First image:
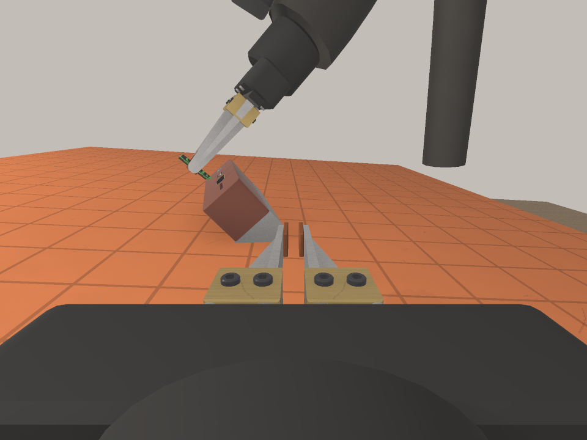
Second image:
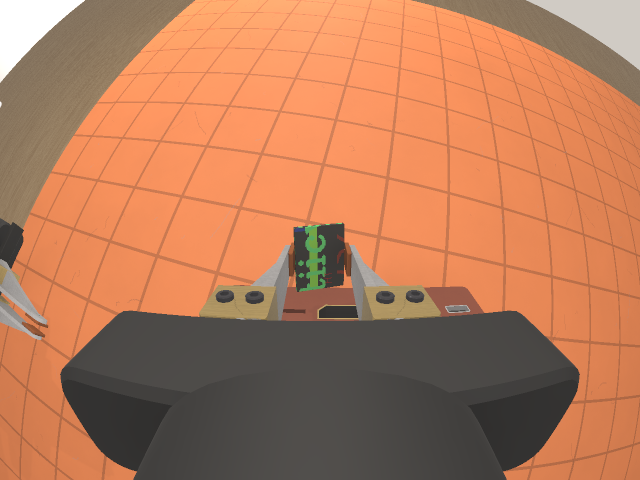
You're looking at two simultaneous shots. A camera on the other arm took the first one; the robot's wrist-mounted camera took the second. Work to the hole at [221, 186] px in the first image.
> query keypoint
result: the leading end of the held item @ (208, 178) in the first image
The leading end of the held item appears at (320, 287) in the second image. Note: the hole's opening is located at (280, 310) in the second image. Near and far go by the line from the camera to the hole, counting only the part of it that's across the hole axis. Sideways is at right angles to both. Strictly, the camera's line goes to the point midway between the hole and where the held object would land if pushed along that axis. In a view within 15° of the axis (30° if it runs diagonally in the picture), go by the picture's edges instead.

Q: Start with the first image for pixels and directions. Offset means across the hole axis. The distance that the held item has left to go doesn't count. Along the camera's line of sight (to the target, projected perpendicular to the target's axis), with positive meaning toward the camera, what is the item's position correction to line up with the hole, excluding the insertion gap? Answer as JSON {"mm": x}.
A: {"mm": 20.2}

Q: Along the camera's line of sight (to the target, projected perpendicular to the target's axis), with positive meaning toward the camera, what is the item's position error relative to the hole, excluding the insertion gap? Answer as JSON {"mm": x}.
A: {"mm": -20.2}

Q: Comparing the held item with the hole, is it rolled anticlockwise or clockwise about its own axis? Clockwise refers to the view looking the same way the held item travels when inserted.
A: Anticlockwise

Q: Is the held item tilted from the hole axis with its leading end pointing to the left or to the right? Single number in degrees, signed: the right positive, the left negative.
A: +6.9

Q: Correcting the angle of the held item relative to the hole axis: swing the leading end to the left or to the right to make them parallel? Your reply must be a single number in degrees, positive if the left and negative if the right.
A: +6.9

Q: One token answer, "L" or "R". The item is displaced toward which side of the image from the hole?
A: L

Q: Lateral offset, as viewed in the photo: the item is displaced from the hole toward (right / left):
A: Left

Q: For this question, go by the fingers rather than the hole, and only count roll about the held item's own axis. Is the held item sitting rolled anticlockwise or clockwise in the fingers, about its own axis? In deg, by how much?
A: Anticlockwise, 16.9 degrees

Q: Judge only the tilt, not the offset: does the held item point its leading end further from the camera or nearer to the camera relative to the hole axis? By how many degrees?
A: Further, 1.0 degrees

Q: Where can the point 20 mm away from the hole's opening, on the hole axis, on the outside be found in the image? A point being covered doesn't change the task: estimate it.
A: (205, 170)

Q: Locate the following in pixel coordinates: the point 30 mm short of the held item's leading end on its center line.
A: (182, 157)

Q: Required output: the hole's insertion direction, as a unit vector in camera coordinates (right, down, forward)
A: [0.62, 0.68, 0.39]

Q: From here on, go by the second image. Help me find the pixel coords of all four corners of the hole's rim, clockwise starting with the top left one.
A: (256, 307), (305, 309), (305, 313), (255, 311)

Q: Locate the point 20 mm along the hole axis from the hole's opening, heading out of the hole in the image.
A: (278, 276)

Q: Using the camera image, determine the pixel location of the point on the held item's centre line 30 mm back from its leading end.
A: (319, 229)

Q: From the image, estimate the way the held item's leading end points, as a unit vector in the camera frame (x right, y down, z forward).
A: [0.01, 0.95, 0.30]

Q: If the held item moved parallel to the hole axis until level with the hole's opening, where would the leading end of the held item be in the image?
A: (319, 304)

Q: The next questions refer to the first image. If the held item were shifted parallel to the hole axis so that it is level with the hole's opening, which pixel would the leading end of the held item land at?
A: (216, 186)
